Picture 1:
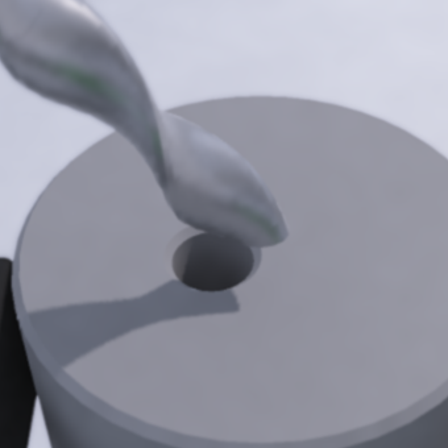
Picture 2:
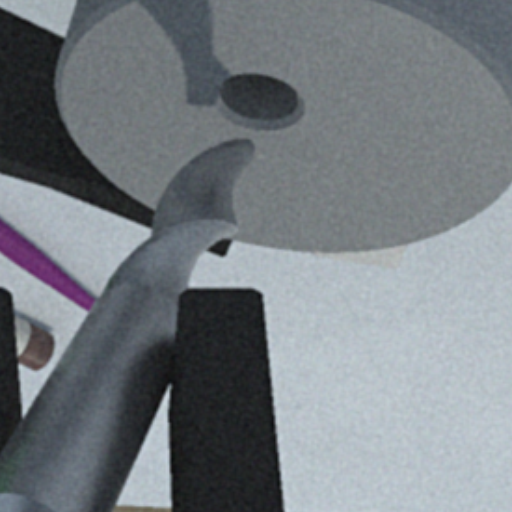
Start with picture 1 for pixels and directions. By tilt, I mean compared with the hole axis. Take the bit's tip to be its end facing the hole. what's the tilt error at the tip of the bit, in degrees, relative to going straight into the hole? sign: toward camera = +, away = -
-8°
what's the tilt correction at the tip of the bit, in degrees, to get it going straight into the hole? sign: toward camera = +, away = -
+8°
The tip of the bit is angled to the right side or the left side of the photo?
It is angled to the right side.
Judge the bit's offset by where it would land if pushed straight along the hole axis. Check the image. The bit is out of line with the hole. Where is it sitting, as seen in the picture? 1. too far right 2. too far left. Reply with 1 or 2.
1
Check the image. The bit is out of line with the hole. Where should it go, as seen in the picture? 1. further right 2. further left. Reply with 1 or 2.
2
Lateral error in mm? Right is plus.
5 mm
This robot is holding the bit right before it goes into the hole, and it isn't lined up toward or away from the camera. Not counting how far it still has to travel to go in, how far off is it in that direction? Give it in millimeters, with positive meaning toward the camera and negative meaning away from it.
+3 mm
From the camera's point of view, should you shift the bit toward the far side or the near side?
The far side
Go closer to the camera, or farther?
Farther.
